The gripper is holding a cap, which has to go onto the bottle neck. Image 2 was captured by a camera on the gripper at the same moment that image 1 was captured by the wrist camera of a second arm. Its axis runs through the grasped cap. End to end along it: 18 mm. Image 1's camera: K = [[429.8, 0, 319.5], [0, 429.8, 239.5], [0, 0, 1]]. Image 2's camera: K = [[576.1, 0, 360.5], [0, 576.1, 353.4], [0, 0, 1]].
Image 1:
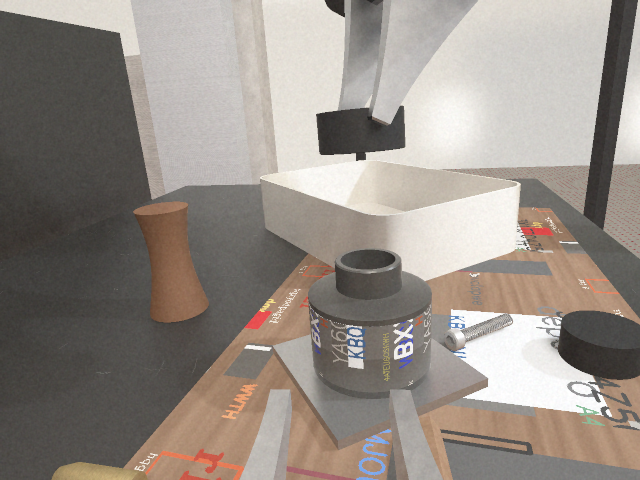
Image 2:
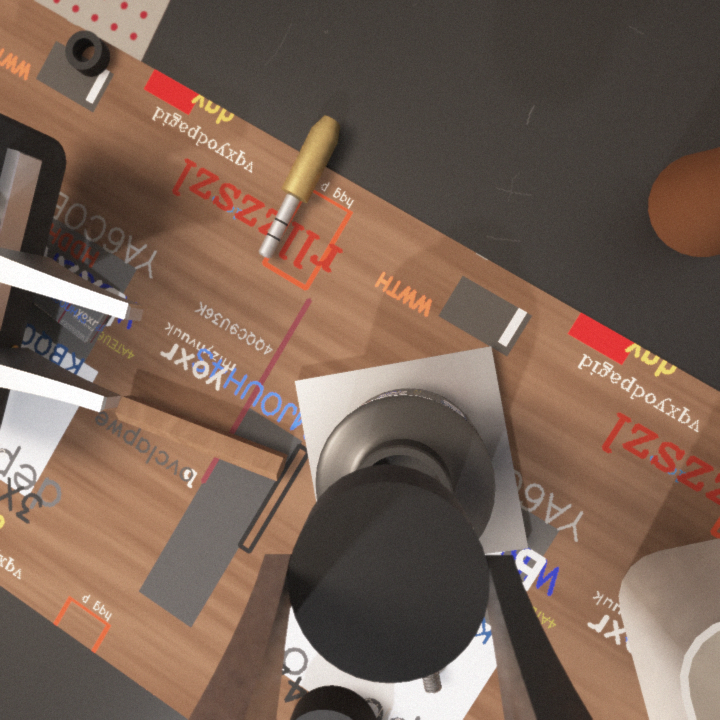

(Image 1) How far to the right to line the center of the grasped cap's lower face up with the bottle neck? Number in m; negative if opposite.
0.0012

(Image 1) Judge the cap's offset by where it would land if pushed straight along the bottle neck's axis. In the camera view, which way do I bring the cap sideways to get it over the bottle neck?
To the right

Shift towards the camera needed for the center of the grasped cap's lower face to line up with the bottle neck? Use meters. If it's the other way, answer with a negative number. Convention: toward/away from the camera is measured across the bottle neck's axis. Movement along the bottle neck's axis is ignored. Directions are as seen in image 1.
-0.0004

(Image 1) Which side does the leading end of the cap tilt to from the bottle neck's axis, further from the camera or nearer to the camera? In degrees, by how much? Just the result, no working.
4.4° nearer

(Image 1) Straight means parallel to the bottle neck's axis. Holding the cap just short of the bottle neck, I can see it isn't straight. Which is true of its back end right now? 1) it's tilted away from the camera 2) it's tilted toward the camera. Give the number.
1
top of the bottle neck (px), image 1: (367, 258)
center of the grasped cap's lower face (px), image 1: (362, 150)
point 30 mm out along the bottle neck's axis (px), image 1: (366, 202)
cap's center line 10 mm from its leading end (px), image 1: (360, 129)
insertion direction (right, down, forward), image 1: [0.06, 0.95, 0.32]
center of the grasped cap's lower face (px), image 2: (387, 551)
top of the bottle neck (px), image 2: (400, 497)
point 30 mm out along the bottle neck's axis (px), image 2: (394, 524)
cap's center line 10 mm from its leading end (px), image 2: (387, 567)
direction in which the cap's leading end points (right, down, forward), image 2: [0.04, 0.00, 1.00]
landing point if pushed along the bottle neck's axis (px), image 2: (400, 493)
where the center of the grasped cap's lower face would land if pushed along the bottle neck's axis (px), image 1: (365, 259)
